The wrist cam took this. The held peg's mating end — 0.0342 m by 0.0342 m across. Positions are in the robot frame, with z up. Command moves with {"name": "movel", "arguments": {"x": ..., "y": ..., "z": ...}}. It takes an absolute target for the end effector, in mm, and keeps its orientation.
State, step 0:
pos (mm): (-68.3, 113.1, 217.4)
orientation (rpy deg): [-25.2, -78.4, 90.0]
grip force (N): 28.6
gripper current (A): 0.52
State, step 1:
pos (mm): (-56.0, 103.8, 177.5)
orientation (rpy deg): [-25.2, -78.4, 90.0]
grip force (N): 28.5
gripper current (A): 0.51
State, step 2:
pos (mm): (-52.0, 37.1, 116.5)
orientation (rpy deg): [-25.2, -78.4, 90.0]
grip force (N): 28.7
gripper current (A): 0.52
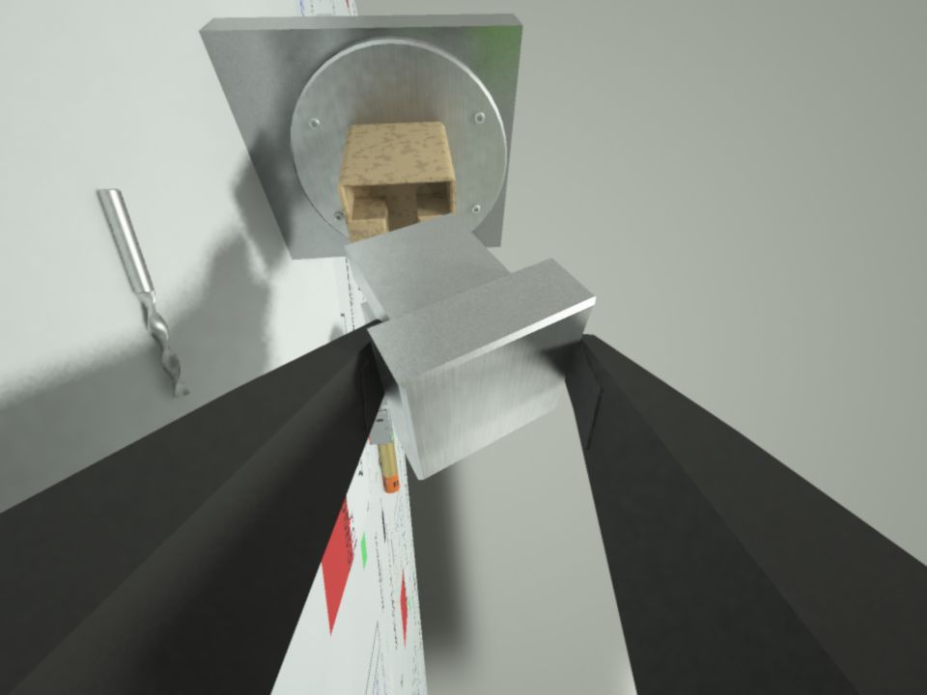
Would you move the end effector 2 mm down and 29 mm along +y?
{"name": "movel", "arguments": {"x": -52.0, "y": 66.1, "z": 114.5}}
